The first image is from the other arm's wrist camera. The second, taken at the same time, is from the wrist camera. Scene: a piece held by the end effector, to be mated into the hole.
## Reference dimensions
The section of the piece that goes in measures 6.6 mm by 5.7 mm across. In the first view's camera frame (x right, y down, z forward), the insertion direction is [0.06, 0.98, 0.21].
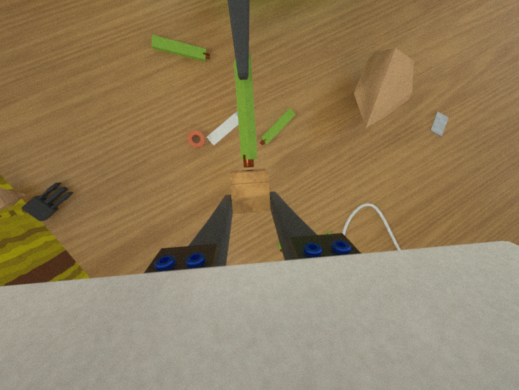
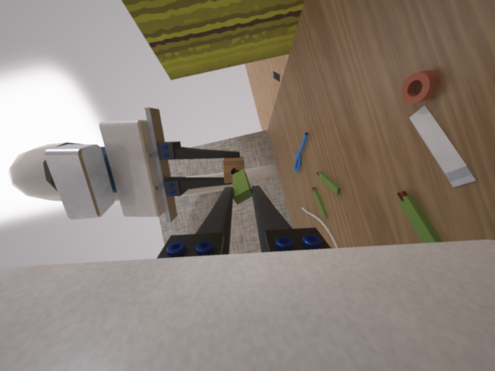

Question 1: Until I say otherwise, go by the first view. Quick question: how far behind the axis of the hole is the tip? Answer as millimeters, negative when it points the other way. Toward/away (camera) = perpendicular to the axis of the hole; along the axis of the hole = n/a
+4.7
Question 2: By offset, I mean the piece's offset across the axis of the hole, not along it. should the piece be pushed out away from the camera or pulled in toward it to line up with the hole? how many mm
pulled in toward the camera, 4.7 mm
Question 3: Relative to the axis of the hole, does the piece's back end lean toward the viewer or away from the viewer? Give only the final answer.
away
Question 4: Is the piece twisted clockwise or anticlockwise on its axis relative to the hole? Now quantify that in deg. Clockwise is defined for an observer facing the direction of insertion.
Unclear from this view: somewhere between 13° anticlockwise and 48° anticlockwise. I'd look again from closer, or from another side.
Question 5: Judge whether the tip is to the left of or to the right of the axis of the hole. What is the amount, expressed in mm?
right, 0.7 mm
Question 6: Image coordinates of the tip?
(249, 167)
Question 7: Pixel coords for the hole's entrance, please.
(248, 170)
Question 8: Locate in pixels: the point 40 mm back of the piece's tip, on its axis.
(244, 99)
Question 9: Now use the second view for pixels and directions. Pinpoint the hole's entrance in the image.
(234, 171)
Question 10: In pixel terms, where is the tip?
(239, 172)
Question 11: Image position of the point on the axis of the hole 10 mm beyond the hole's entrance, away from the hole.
(233, 174)
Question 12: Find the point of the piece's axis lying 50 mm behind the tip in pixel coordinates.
(242, 190)
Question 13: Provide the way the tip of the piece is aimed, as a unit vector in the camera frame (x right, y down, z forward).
[-0.08, -0.30, 0.95]
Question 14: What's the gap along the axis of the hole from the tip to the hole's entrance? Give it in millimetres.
1.7 mm
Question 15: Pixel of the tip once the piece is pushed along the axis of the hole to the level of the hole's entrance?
(239, 172)
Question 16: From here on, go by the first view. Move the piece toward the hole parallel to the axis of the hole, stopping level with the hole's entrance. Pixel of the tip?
(249, 170)
